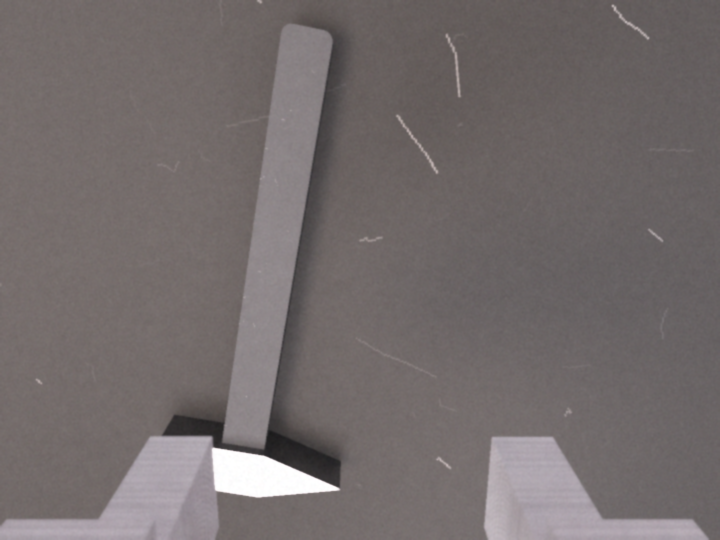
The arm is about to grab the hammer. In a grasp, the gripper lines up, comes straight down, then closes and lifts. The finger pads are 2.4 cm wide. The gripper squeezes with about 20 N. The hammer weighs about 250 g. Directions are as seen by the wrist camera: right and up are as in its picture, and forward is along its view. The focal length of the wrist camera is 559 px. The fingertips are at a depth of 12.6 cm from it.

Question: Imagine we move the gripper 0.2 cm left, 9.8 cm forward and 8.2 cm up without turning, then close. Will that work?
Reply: No

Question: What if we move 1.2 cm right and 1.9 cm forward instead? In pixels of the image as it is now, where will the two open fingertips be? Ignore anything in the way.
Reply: [283, 452] and [517, 453]

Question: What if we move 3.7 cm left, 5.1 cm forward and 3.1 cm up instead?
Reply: [140, 320] and [333, 321]
